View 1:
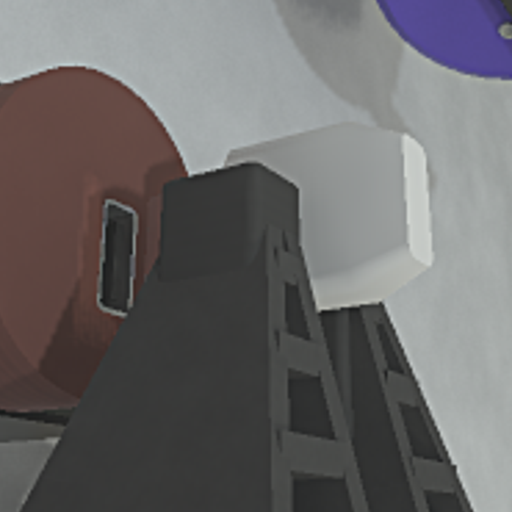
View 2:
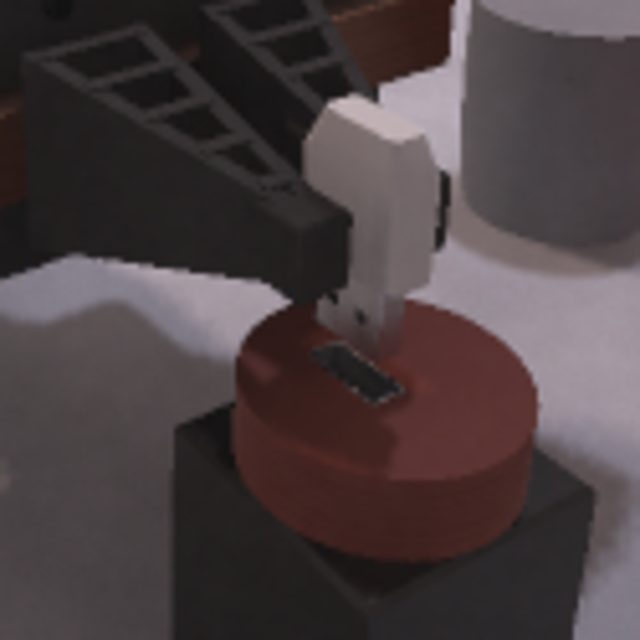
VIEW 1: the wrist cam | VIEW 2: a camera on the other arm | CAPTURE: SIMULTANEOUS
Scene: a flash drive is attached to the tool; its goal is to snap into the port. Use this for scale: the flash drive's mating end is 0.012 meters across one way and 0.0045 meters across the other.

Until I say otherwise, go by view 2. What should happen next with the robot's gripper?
It's lined up and straight, so push it straight in.
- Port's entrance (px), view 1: (117, 257)
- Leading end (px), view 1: (157, 250)
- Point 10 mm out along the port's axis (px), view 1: (185, 244)
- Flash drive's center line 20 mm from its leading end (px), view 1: (304, 221)
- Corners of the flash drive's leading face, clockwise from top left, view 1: (147, 197), (171, 208), (166, 305), (141, 297)
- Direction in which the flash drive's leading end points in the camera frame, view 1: [-0.85, 0.21, 0.48]
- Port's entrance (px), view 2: (355, 371)
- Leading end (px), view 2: (356, 337)
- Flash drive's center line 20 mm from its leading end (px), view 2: (367, 209)
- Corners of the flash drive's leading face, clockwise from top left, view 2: (314, 320), (339, 310), (400, 354), (375, 365)
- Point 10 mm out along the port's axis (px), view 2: (359, 310)
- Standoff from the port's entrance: 0.0058 m
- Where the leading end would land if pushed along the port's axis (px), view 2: (354, 371)
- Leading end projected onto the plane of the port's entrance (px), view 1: (118, 258)
